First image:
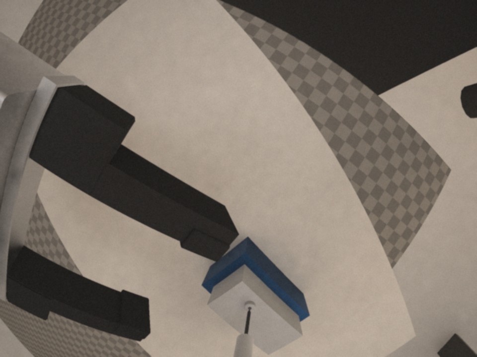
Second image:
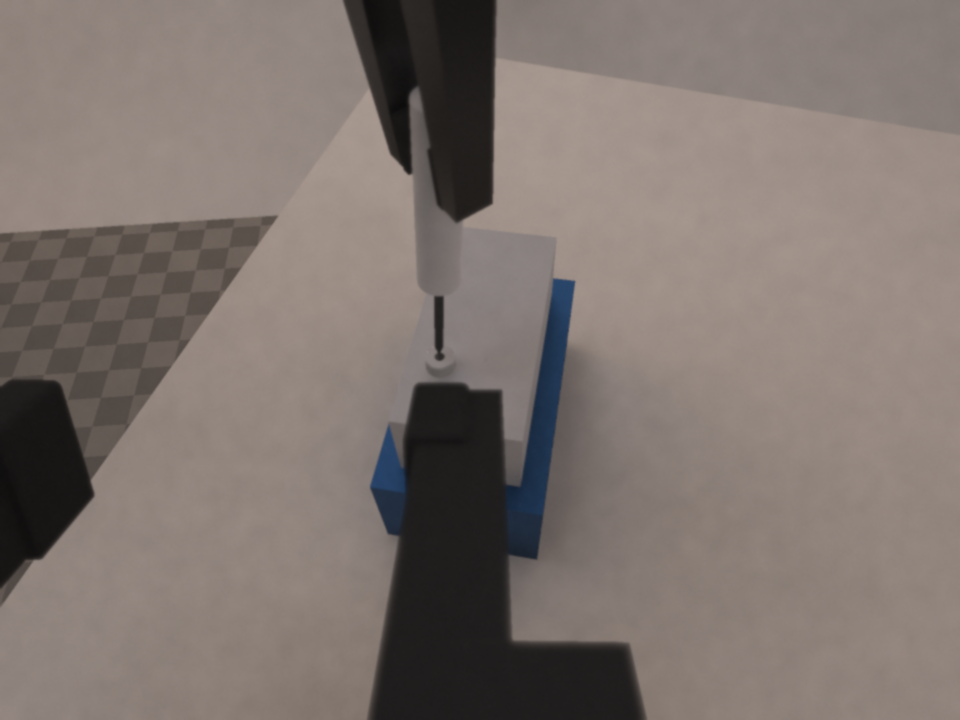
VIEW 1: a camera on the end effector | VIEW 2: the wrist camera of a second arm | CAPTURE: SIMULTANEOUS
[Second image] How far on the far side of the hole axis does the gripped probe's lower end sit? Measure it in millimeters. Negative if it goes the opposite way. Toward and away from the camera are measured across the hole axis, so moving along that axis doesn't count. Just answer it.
-0.1
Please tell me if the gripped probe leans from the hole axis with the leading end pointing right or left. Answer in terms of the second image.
Left
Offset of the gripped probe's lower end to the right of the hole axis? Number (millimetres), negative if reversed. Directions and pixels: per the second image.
-0.1
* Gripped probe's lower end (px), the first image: x=249, y=309
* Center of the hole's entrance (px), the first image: x=249, y=308
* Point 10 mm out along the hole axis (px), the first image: x=249, y=316
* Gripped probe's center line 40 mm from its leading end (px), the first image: x=244, y=347
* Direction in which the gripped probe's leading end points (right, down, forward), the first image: [0.12, -0.16, 0.98]
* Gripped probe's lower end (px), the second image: x=439, y=354
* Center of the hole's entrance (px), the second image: x=439, y=356
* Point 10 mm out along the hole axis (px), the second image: x=436, y=336
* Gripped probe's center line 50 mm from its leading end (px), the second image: x=438, y=227
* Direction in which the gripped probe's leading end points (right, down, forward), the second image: [-0.05, 0.58, 0.81]
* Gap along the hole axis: 1.6 mm
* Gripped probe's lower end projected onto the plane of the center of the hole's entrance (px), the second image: x=439, y=357
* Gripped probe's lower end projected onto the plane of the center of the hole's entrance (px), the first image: x=249, y=308
